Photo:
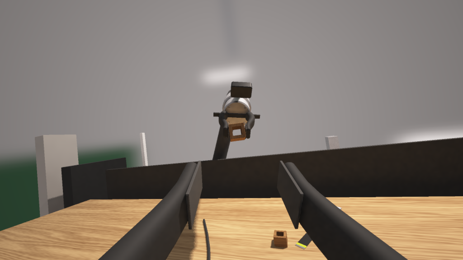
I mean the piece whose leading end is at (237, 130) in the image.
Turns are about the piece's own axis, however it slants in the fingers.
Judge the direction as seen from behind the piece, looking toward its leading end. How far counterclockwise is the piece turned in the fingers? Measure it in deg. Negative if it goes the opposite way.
-11
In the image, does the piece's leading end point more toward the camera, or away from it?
Toward
